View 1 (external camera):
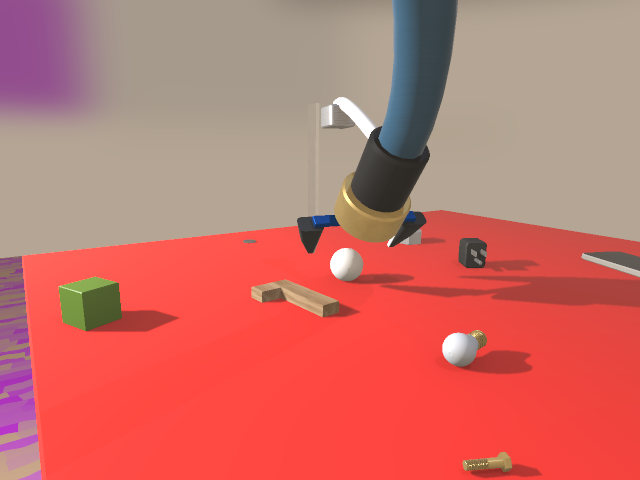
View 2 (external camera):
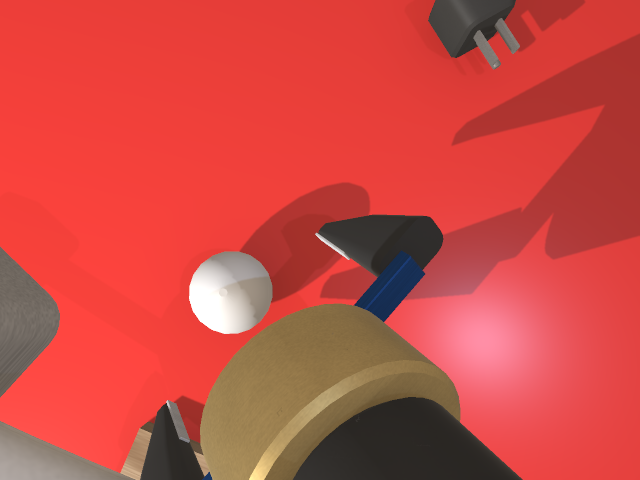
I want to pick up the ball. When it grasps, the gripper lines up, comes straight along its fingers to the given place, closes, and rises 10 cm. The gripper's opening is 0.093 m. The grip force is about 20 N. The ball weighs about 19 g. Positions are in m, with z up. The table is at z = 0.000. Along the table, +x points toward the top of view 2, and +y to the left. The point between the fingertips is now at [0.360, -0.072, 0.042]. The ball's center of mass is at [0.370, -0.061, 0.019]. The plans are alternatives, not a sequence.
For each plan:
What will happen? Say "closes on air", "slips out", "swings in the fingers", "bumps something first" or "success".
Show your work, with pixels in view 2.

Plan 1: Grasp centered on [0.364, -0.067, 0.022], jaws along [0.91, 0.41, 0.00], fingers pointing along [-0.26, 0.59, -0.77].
Open fingertips: [205, 218] and [283, 398]
Their height above the table: 0.022 m
Way in: clear.
The fingers overlap it by 0.016 m from their tips.
Width at the pads: 0.037 m
Once gripped, the pads press on it about 15° from head-on.
Weight: about 19 g
Center of mass: [231, 292]
The pads can hold that.
Answer: success

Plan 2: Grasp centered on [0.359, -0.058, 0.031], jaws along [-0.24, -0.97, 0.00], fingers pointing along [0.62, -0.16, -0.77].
Open fingertips: [122, 292] and [319, 343]
Their height above the table: 0.031 m
Way in: clear.
The fingers overlap it by 0.004 m from their tips.
They meet a corner or a slope.
That's too steep for friction to hold.
Answer: slips out

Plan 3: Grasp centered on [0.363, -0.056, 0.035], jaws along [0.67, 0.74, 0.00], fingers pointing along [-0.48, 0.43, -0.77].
Open fingertips: [139, 238] and [290, 380]
Their height above the table: 0.035 m
Way in: clear.
The fingers overlap it by 0.007 m from their tips.
They meet a corner or a slope.
That's too steep for friction to hold.
Answer: slips out

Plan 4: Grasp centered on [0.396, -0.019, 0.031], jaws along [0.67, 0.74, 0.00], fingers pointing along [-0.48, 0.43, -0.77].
Open fingertips: [65, 171] and [208, 306]
Their height above the table: 0.031 m
Way in: a finger hits the ball at [219, 291].
Answer: bumps something first
